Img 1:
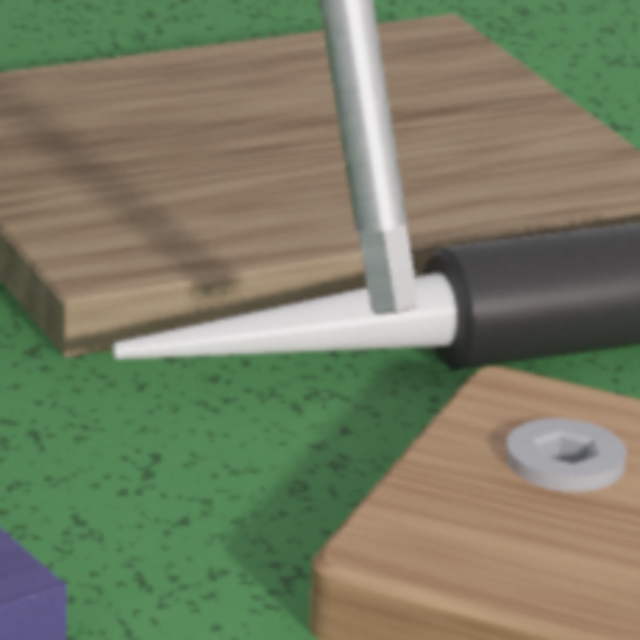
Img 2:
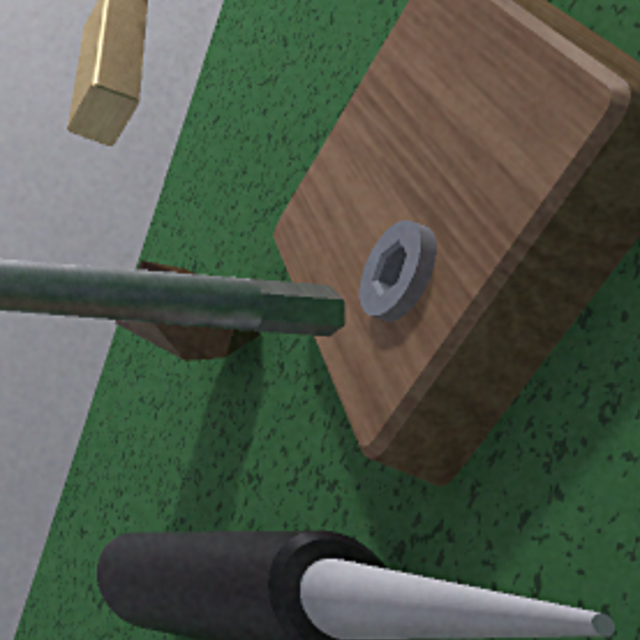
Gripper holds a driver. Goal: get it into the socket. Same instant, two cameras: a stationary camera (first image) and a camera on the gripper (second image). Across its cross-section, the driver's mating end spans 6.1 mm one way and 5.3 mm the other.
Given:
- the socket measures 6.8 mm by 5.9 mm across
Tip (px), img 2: (332, 311)
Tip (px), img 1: (394, 310)
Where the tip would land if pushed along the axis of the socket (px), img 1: (387, 405)
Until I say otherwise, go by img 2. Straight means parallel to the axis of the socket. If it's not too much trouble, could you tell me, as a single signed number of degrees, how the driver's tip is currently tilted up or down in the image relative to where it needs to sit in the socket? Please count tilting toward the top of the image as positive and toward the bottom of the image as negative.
+16°
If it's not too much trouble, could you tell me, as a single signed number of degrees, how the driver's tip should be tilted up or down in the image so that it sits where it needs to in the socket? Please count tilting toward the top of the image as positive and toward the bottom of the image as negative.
-16°
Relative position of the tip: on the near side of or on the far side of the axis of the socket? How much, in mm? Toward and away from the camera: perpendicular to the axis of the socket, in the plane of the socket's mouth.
Near side, 21 mm
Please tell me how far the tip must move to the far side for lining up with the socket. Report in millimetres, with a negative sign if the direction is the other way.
21
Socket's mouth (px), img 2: (389, 267)
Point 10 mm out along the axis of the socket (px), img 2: (312, 239)
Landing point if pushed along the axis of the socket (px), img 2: (444, 353)
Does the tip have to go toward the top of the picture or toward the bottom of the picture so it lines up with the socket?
Up
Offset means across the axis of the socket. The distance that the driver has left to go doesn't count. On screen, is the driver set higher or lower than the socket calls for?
lower
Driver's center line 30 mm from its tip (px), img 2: (81, 291)
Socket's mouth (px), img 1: (566, 447)
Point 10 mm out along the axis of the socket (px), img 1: (574, 370)
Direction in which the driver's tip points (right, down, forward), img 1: [0.16, 0.97, 0.18]
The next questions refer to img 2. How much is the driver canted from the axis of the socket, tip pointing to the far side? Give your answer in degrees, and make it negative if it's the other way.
13
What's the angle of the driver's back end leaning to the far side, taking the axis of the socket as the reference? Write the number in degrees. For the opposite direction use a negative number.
-13
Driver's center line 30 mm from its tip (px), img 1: (354, 55)
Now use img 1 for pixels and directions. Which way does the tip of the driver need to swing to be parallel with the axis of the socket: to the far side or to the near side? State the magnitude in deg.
Far side, 15°
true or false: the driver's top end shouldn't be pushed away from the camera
true
